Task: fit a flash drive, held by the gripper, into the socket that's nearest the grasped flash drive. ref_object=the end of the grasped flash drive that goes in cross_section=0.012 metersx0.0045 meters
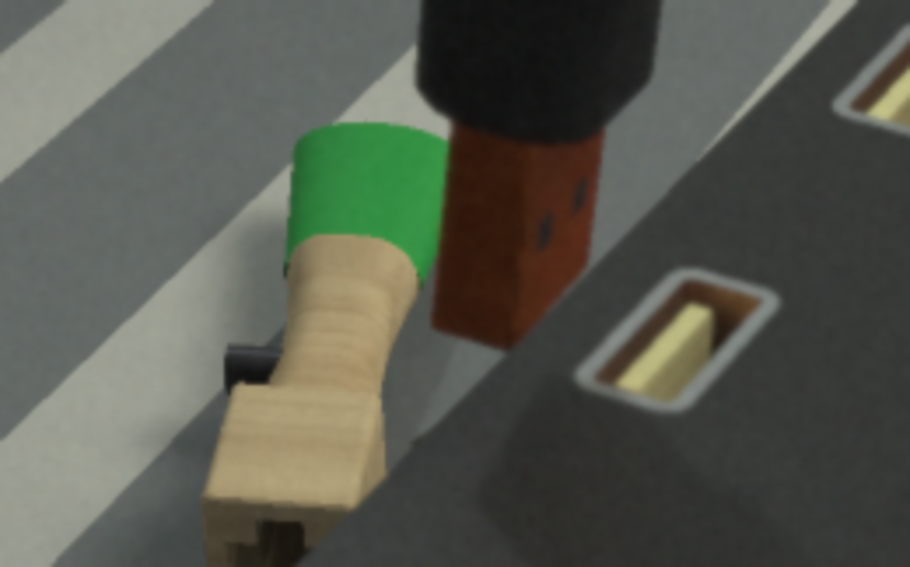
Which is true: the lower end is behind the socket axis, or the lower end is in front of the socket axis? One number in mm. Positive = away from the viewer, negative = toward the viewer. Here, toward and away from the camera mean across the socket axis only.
-5.5
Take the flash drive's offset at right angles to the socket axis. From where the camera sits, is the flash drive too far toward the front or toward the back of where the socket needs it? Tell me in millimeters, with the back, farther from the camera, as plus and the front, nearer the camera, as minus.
-5.5 mm
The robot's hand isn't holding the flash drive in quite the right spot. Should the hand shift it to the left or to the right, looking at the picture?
It should shift it to the right.
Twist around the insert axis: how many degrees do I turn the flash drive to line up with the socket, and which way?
6°, clockwise
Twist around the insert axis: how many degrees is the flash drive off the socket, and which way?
6°, counterclockwise
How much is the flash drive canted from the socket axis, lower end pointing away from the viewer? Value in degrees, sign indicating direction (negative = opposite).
-5
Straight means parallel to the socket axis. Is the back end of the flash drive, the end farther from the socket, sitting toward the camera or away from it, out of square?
Away from it
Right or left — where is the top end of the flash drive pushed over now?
It is pushed over to the right.
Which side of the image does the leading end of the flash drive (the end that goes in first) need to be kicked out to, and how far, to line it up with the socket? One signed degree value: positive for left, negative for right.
-7°
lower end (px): x=510, y=299
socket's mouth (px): x=679, y=339
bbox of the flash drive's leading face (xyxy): [427, 245, 589, 356]
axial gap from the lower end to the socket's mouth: 5.5 mm
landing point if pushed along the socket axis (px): x=512, y=388
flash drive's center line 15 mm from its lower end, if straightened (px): x=503, y=38
